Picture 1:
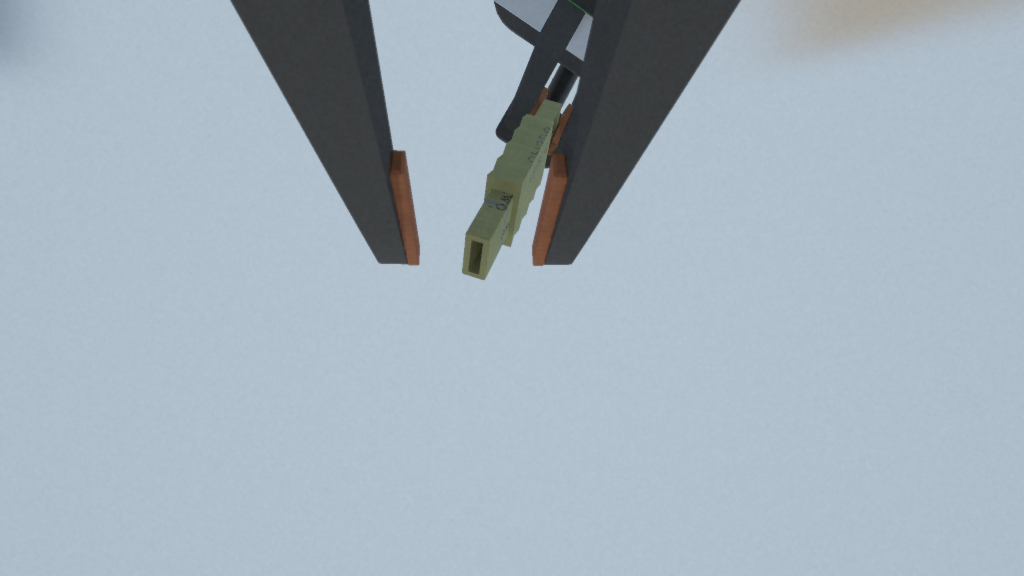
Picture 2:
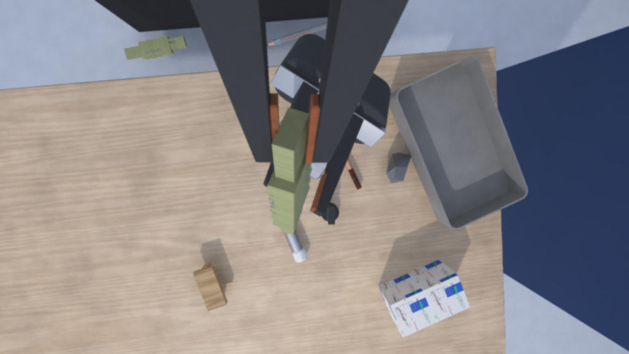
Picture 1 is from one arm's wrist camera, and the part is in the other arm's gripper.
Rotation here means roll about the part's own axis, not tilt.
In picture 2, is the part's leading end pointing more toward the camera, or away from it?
Away

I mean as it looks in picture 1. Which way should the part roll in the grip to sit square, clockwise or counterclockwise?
Clockwise

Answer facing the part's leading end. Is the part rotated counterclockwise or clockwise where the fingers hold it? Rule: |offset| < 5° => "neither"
Counterclockwise

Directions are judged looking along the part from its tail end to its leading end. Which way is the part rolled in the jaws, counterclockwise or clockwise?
Clockwise
